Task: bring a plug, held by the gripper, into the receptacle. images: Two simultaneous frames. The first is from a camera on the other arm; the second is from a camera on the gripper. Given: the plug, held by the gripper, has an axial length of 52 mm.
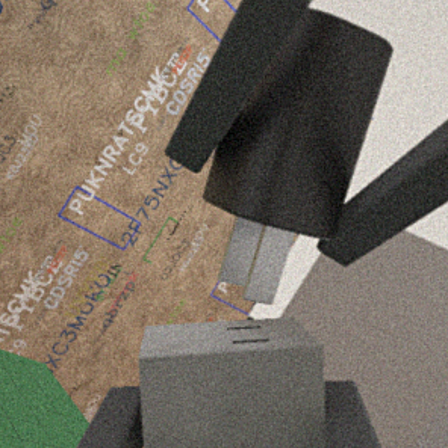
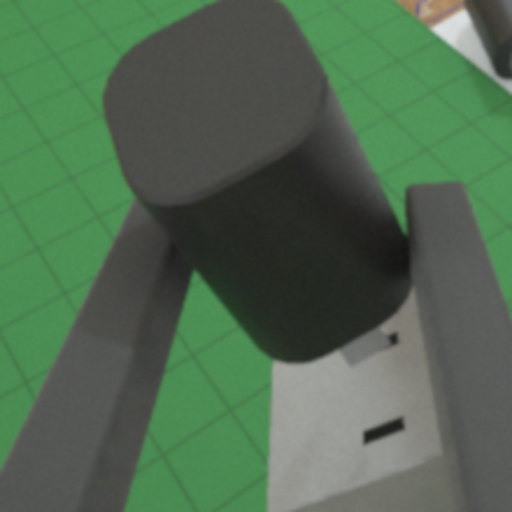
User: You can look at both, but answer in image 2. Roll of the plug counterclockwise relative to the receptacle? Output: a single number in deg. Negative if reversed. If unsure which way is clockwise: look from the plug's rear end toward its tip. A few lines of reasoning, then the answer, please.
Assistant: Across its tip, its midline runs from x=332, y=326 to x=371, y=304
Matched to the receptacle, that would run from x=330, y=320 to x=373, y=311
So it's rolled about 19° counterclockwise
=> +19
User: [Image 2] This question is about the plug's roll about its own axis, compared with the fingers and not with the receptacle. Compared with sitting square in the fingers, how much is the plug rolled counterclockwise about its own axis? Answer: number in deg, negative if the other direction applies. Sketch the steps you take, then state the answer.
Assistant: Across its tip, its midline runs from x=332, y=326 to x=371, y=304
Square in the fingers, that would run from x=330, y=319 to x=373, y=311
So it's rolled about 21° counterclockwise
=> +21
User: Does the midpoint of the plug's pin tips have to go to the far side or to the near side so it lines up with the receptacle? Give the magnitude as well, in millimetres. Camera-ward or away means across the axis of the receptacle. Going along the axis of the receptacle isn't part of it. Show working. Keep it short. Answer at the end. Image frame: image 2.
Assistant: Image 2: tip at x=352, y=315, receptacle at x=381, y=386
Image 1: tip at x=243, y=292, receptacle at x=247, y=334
Let g be the gap along the axis, d the offset away from image 2's camera, and s the offset downward in image 2
s ≈ -5.3 mm
In image 2 it looks 8.6 mm out along the axis: 0.68 g + 0.73 d + 0.02 s = 8.6
In image 1 it looks 8.5 mm out along the axis: 0.98 g + 0.14 d - 0.15 s = 8.5
Solving: g = 7.1 mm, d = 5.3 mm
=> 5.3 mm to the near side
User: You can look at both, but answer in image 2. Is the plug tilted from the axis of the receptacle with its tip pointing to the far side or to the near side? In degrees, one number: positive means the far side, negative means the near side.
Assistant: +17
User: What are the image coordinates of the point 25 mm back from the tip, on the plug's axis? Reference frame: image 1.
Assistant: x=279, y=171
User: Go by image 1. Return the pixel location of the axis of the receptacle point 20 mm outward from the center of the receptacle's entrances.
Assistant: x=242, y=229
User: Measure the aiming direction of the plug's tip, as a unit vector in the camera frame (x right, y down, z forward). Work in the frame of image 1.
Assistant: [-0.29, 0.94, 0.17]
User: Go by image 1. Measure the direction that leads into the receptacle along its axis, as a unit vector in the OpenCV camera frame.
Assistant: [0.04, 0.99, 0.13]
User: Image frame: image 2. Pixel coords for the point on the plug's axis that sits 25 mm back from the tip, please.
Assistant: x=293, y=222
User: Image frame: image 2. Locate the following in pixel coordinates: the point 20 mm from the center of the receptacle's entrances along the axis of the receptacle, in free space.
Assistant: x=292, y=322
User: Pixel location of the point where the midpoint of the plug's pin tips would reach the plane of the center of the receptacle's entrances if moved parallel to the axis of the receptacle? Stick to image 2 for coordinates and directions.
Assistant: x=380, y=337
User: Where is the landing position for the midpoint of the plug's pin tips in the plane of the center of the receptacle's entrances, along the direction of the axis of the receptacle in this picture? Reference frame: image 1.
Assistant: x=245, y=326
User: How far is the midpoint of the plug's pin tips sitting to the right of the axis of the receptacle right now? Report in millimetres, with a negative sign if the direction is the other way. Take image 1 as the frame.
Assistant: -0.4
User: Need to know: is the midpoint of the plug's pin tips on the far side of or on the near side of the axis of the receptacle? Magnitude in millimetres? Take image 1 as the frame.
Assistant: 7.5 mm to the far side
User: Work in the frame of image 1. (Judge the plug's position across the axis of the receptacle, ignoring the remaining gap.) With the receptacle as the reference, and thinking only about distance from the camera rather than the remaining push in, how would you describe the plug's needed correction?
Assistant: Closer to the camera
